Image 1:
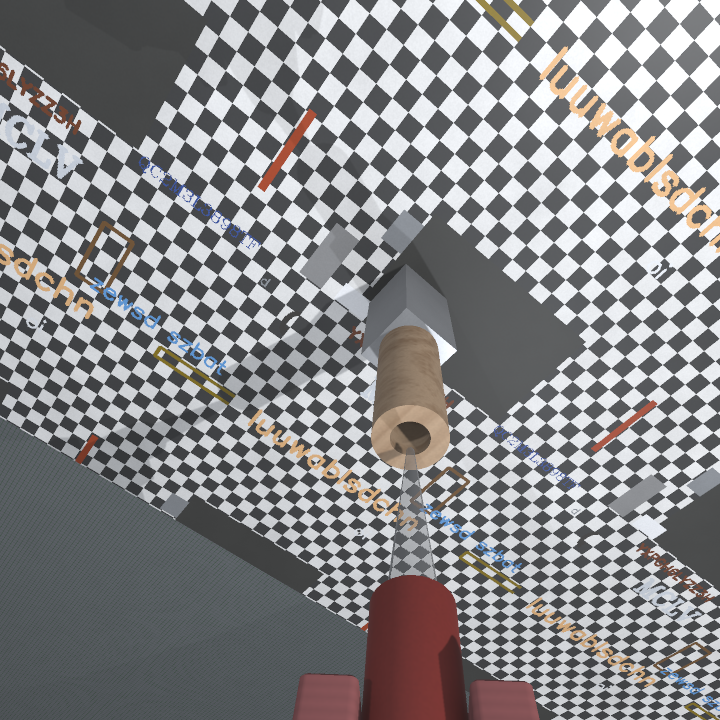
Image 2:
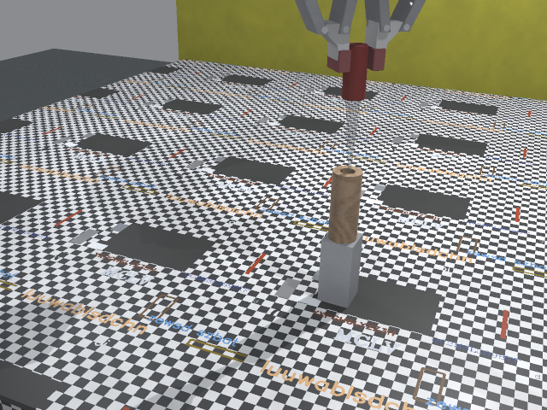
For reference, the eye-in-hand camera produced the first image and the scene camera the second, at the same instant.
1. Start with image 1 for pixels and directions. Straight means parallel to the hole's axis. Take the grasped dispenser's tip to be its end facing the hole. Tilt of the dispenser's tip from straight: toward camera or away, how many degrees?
Away, 3.0°

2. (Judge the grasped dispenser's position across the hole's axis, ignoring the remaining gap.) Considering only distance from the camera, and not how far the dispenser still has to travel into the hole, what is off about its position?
It is too far from the camera

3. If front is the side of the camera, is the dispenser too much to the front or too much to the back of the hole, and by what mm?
Too much to the back, 2.9 mm.

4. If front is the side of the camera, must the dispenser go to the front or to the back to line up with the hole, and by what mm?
To the front, 2.9 mm.
